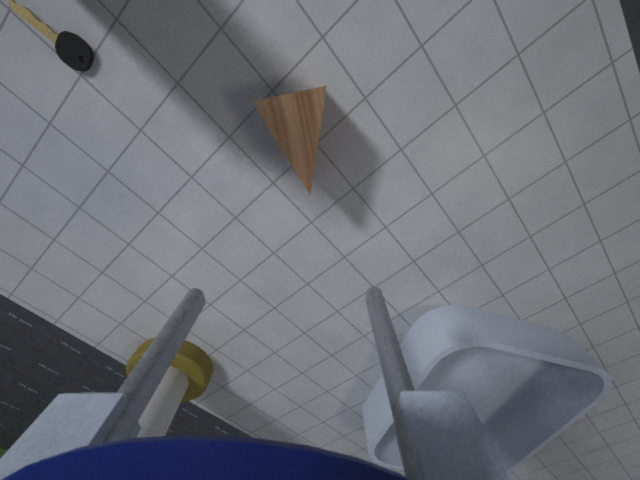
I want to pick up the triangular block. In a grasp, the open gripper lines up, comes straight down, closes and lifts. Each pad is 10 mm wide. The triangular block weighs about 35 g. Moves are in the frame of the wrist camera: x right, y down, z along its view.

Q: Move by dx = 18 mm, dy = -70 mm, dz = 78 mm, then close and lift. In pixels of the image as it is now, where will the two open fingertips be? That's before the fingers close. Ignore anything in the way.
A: (275, 178) and (371, 177)

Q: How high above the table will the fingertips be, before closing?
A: 24 mm

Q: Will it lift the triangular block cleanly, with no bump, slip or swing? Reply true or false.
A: true
